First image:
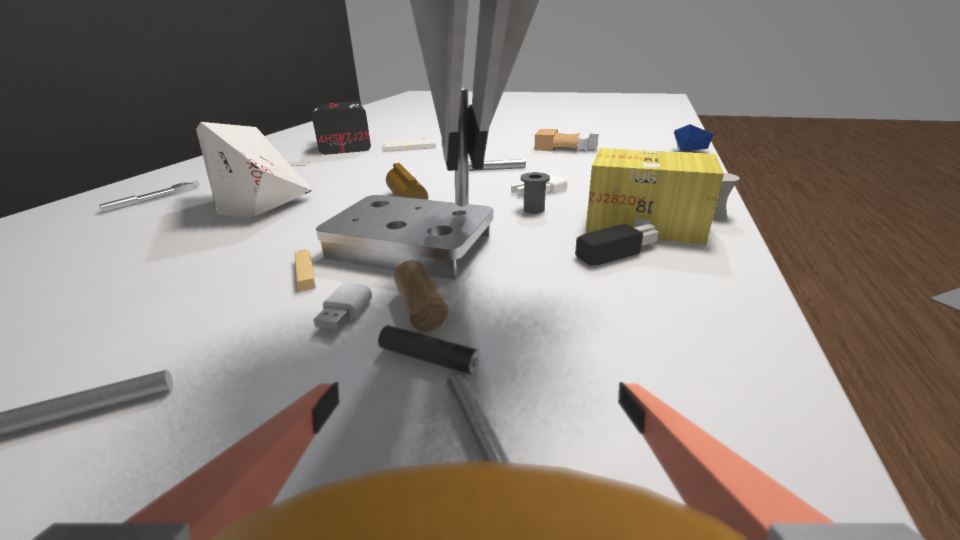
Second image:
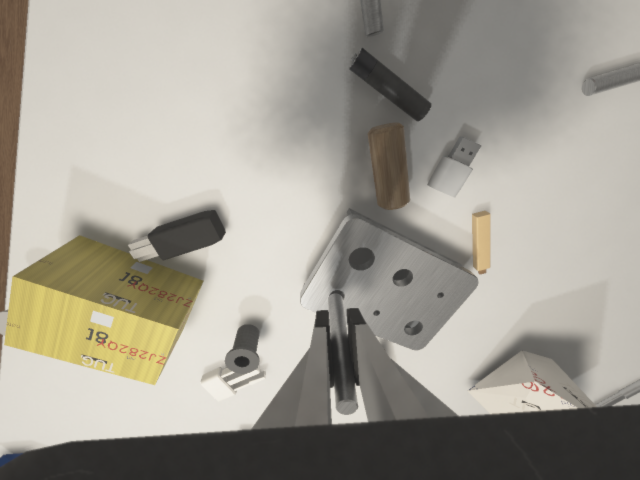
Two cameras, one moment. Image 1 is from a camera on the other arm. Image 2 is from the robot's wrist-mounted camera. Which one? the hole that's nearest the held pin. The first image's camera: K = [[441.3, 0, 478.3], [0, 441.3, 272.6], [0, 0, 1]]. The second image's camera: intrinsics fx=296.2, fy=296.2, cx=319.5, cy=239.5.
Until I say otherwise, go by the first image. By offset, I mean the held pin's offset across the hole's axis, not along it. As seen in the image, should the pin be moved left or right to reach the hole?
Left
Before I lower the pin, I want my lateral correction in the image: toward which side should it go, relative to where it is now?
The left.
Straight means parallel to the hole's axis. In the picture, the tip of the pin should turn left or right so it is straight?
right
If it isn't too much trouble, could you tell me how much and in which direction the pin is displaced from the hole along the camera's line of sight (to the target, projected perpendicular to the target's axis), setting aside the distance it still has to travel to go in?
3.2 mm toward the camera
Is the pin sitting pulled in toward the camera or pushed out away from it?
Pulled in toward the camera, 3.2 mm.
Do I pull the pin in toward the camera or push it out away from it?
Push it out away from the camera, 3.2 mm.
